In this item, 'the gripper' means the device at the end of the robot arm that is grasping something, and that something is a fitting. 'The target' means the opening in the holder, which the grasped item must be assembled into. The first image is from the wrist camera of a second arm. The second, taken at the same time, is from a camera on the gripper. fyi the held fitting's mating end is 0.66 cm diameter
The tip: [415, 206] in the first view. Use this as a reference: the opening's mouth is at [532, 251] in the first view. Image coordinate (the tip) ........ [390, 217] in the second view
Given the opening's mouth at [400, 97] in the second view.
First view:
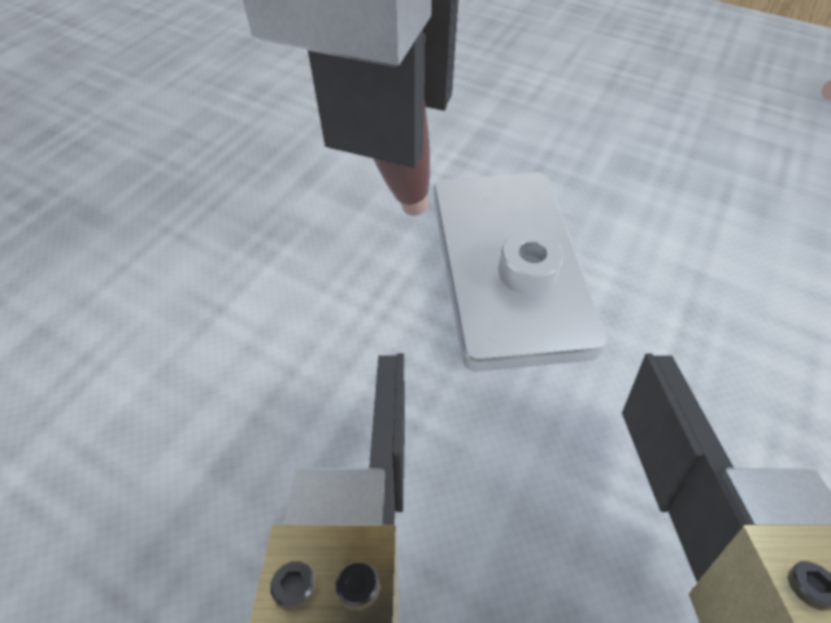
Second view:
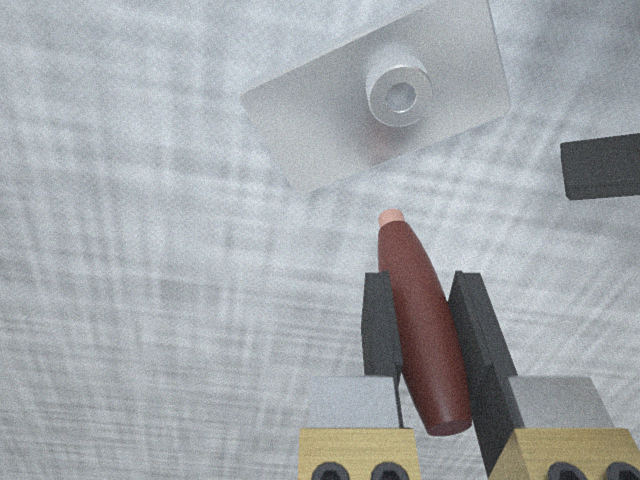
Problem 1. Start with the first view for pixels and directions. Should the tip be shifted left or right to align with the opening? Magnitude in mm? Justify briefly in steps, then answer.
Tip at [415, 206], opening at [532, 251]
Gap along the axis ≈ 5.4 mm
Pushed straight in, it lands at [415, 221]
Its miss has a component of 120.5 px left
Scale that way ≈ 4.05 px/mm
Offset = 120.5 / 4.05 = 29.8 mm
So: right, 29.8 mm
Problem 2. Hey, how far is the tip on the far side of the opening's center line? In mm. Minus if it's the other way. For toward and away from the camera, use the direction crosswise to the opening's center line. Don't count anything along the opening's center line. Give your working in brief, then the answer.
The first view: tip at [415, 206], opening at [532, 251]
The second view: tip at [390, 217], opening at [400, 97]
Let g be the gap along the axis, d the offset away from the first view's camera, and s the offset to the right in the first view
s ≈ -29.8 mm
In the first view it looks 3.6 mm out along the axis: 0.67 g + 0.73 d + 0.13 s = 3.6
In the second view it looks -11.5 mm across the axis (right is positive): -0.98 d + 0.21 s = -11.5
Solving: g = 5.3 mm, d = 5.3 mm
So: 5.3
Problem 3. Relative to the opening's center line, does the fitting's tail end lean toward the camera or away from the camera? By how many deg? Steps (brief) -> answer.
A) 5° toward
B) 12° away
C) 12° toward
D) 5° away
Tip at [415, 206]
10 mm back along its center line: [407, 176]
If it were straight, that would be at [415, 174]
The difference has a component of 2.4 px toward the camera
At about 3.04 px/mm, that's 2.4 / 3.04 = 0.8 mm
Its tail end leans asin(0.8 / 10) = 5° that way, so its tip points away from the camera
So: A
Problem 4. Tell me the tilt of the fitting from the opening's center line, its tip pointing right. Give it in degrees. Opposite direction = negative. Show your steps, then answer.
Tip at [415, 206]
10 mm back along its center line: [407, 176]
If it were straight, that would be at [415, 174]
The difference has a component of 7.1 px left
At about 4.35 px/mm, that's 7.1 / 4.35 = 1.6 mm
Its tail end leans asin(1.6 / 10) = 9° that way, so its tip points right
So: 9
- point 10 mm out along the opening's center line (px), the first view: [541, 222]
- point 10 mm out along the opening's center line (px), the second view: [406, 117]
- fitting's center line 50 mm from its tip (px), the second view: [443, 407]
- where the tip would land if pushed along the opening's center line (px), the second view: [388, 204]
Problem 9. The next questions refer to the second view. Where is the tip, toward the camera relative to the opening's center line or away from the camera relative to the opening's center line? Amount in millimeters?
away, 28.9 mm
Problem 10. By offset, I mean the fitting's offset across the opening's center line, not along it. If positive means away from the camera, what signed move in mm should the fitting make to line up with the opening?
-28.9 mm
